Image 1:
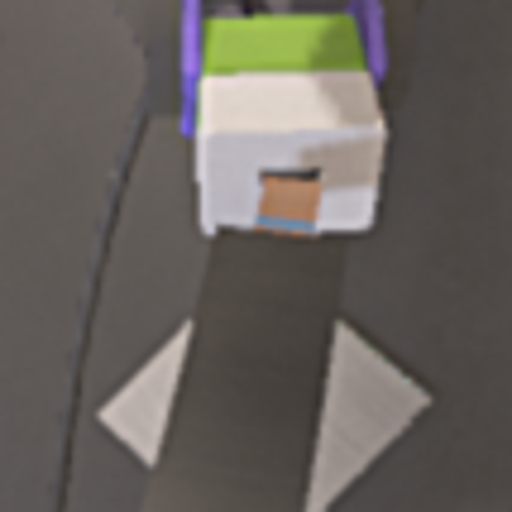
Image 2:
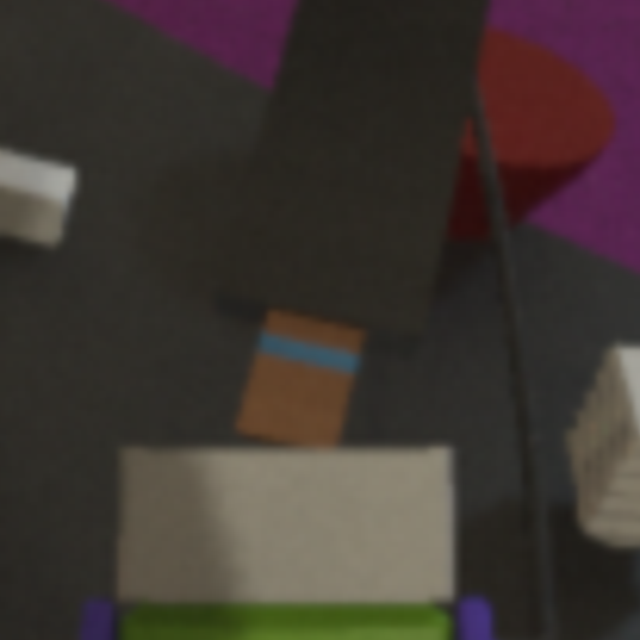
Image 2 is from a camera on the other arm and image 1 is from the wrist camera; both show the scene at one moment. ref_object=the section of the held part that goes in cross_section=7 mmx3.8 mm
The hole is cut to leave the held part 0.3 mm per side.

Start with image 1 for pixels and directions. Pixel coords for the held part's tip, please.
(293, 189)

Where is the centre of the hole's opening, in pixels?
(291, 183)

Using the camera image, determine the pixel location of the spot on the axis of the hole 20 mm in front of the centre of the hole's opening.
(309, 311)

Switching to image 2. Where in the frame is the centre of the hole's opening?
(286, 457)

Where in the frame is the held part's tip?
(284, 445)

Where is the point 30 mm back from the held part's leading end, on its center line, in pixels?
(374, 83)

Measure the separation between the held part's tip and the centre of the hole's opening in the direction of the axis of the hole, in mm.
0.9 mm

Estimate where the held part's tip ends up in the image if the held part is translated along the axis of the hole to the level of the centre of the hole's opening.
(284, 457)

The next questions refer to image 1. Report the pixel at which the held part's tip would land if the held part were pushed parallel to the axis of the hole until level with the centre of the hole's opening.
(292, 184)

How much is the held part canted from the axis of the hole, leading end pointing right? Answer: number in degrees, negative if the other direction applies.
14

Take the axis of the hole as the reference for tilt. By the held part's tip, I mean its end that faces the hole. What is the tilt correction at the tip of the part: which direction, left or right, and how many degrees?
Left, 14°

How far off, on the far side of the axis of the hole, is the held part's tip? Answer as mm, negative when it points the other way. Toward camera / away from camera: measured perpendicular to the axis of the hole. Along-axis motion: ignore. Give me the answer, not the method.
0.1

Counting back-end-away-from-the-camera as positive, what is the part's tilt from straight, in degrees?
3 degrees

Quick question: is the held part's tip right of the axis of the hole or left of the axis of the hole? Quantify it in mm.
Right, 0.2 mm

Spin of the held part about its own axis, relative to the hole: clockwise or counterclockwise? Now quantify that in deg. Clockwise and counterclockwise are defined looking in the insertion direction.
Can't tell exactly from this view: probably between 18° clockwise and 10° counterclockwise. I'd look again from closer, or from another side.
